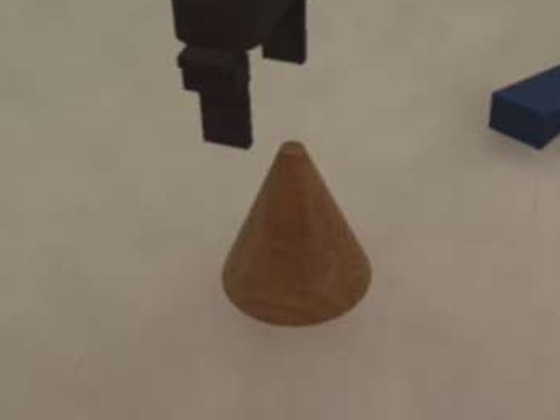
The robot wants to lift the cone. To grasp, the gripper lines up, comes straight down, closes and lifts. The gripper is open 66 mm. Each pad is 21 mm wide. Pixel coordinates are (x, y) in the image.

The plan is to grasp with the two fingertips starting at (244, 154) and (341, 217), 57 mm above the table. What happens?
It's held firmly, and lifts cleanly.
